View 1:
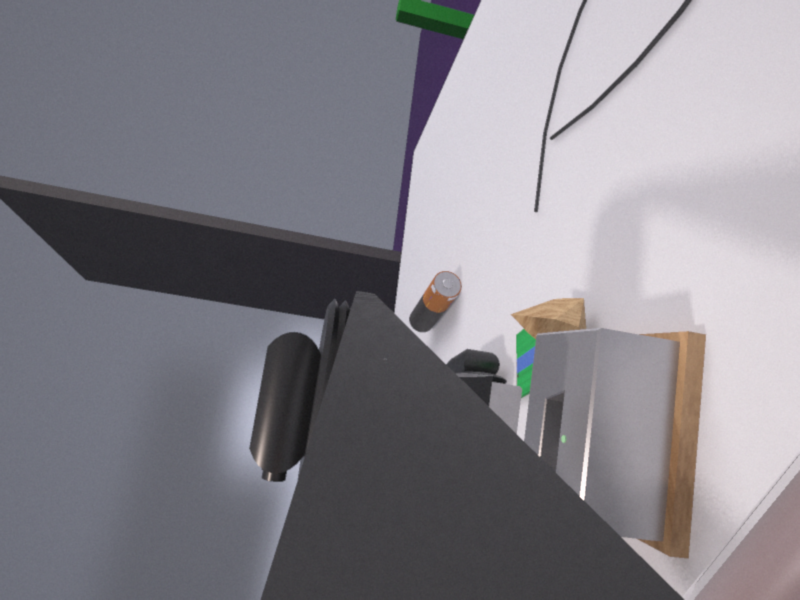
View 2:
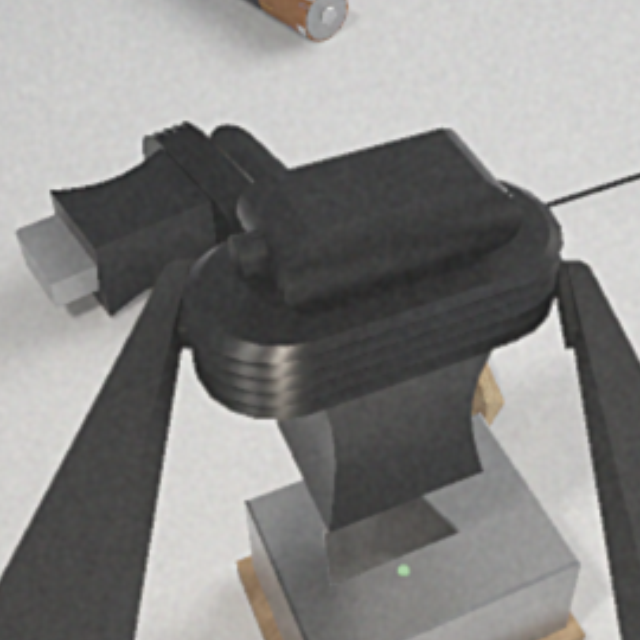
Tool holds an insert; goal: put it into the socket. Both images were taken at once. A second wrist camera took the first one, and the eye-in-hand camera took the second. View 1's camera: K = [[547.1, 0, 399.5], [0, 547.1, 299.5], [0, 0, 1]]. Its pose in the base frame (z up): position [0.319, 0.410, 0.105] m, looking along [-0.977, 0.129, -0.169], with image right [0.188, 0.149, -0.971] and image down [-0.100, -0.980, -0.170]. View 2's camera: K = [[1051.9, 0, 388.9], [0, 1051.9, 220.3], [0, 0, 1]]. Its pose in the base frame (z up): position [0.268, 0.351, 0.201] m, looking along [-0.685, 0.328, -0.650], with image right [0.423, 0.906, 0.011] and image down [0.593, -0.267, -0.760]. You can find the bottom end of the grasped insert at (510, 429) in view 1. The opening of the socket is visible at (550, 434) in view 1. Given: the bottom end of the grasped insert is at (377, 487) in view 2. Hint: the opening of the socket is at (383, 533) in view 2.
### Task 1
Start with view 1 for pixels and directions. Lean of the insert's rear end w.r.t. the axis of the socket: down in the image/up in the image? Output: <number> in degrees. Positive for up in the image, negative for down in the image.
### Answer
0
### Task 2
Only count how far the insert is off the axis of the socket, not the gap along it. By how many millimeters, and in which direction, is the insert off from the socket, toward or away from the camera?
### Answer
2.5 mm away from the camera
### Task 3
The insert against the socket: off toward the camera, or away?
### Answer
away
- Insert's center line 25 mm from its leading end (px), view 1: (427, 417)
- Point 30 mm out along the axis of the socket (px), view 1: (451, 420)
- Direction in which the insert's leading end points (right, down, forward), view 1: [0.97, 0.17, 0.17]
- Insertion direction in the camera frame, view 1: [0.97, 0.17, 0.17]
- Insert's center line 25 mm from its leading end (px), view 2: (378, 398)
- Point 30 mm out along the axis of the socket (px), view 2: (385, 432)
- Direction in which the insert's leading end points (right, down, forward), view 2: [-0.01, 0.76, 0.65]
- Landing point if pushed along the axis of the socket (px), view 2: (377, 523)
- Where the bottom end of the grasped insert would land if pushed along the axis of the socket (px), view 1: (546, 434)
